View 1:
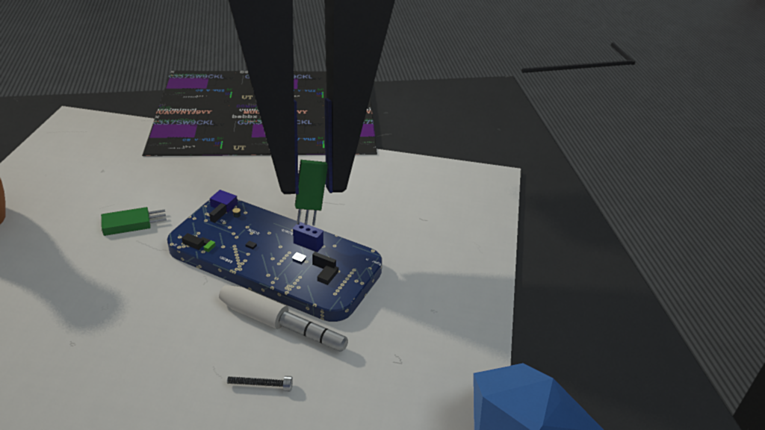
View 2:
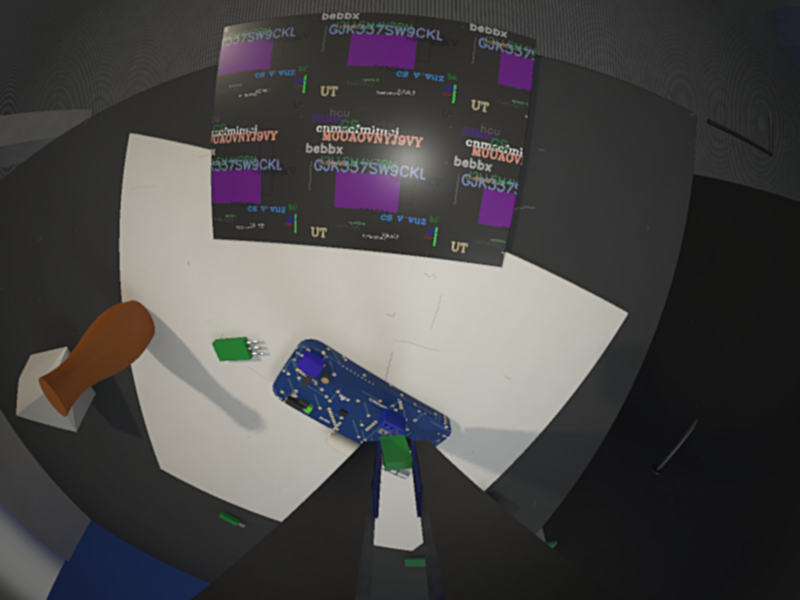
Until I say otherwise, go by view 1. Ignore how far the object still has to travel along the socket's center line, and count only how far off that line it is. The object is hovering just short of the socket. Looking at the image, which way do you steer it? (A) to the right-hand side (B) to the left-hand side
A
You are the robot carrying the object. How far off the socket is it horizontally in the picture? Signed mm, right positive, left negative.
-1 mm
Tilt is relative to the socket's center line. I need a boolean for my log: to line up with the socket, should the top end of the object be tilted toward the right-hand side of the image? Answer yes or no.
no
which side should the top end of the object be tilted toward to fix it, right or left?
left
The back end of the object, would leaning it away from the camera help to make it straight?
No
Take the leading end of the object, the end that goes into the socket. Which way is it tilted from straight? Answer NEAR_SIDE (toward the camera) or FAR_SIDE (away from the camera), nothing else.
NEAR_SIDE
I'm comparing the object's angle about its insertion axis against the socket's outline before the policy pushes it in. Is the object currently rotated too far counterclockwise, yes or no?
Yes.
